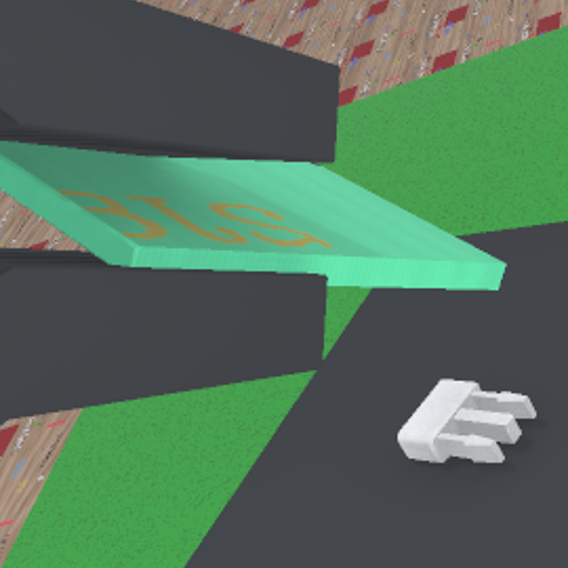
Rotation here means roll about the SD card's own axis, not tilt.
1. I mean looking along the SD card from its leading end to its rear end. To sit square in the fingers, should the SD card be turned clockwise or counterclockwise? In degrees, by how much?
Clockwise, 18°
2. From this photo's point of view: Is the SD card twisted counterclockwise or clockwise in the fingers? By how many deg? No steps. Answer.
Clockwise, 18°
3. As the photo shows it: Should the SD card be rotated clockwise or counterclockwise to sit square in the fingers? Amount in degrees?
Counterclockwise, 18°
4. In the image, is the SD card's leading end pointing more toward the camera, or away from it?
Away
